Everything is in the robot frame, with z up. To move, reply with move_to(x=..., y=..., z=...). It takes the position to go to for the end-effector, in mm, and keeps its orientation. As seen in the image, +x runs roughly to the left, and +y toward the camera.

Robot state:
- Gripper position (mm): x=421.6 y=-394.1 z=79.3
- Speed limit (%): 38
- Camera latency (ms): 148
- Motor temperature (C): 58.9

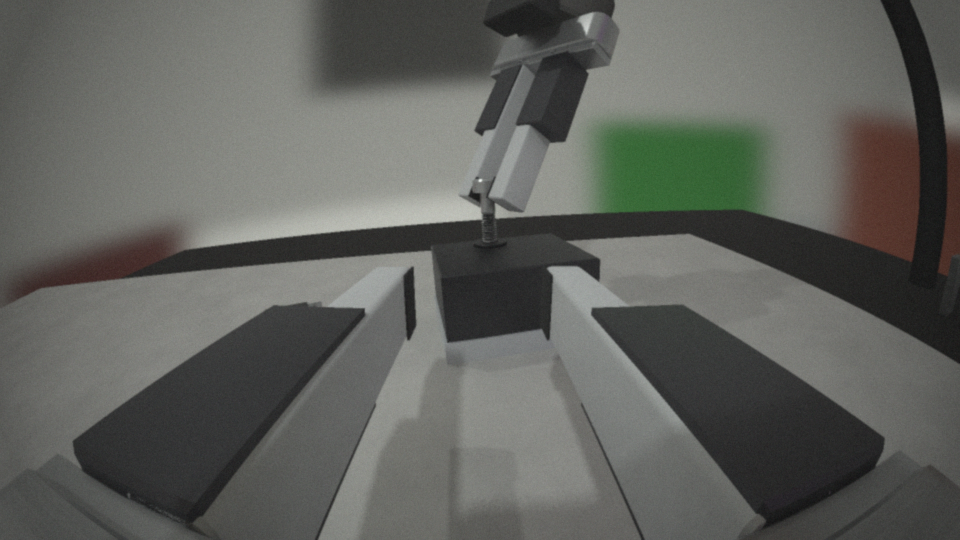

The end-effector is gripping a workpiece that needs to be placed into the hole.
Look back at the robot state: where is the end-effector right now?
x=421.6 y=-394.1 z=79.3
